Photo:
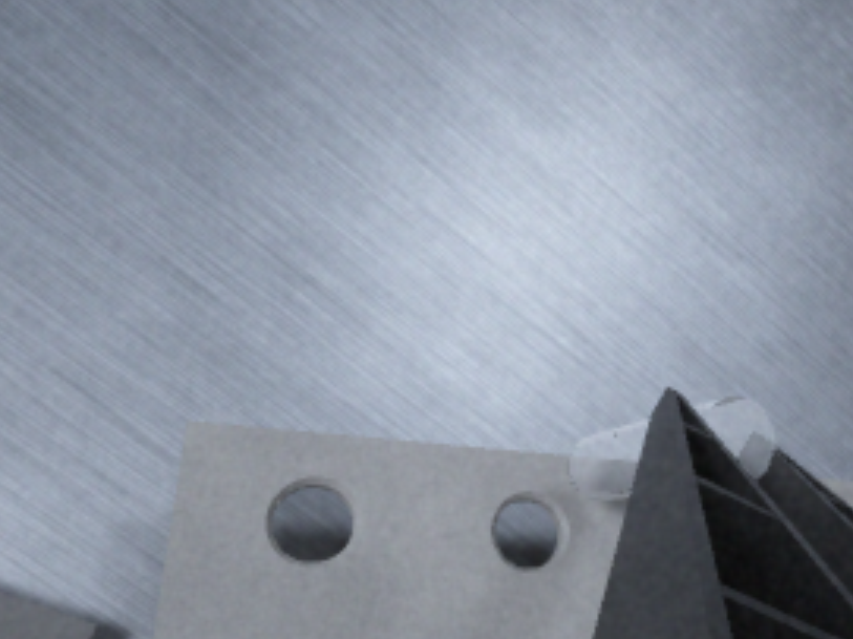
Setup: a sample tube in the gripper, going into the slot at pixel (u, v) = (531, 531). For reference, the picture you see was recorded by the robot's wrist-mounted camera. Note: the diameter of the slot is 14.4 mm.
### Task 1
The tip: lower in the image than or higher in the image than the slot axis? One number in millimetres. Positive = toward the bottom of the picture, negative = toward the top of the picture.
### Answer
-12.1

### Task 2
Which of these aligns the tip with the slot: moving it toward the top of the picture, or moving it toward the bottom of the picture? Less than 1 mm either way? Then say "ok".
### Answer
Down

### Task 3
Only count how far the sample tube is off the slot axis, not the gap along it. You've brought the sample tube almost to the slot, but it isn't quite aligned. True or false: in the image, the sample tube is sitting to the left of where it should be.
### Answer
False

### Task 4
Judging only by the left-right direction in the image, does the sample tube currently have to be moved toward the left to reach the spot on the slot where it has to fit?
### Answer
Yes

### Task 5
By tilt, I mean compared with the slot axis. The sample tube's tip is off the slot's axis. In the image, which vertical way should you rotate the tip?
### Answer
Down

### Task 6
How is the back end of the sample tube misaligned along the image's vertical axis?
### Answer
Tilted down

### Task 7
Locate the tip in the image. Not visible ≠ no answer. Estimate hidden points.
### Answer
(596, 467)

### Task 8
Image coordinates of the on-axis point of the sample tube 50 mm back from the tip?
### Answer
(727, 442)

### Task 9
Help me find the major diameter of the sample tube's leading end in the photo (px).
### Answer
59 px

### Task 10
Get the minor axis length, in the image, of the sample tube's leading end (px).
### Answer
54 px

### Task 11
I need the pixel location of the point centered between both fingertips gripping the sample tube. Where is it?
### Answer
(709, 426)

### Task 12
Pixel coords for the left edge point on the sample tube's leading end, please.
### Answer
(569, 463)

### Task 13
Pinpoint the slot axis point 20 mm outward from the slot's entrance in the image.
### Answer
(568, 509)

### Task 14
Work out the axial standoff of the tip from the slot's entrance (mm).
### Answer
10.4 mm

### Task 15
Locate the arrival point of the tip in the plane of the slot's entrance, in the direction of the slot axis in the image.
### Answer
(577, 480)

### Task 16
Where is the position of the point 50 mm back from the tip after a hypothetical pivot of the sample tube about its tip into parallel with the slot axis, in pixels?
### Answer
(723, 385)
